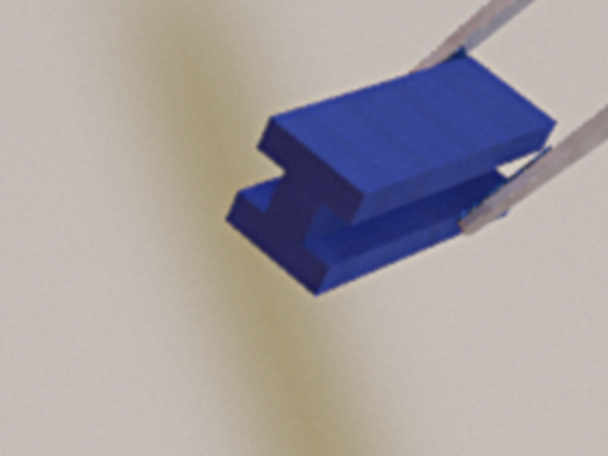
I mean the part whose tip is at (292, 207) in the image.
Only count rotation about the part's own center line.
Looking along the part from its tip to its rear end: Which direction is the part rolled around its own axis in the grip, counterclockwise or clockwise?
Counterclockwise
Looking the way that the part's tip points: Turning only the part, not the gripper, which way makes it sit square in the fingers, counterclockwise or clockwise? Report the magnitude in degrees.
8° counterclockwise
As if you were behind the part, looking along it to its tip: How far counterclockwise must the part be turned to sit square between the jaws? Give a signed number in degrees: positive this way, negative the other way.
8
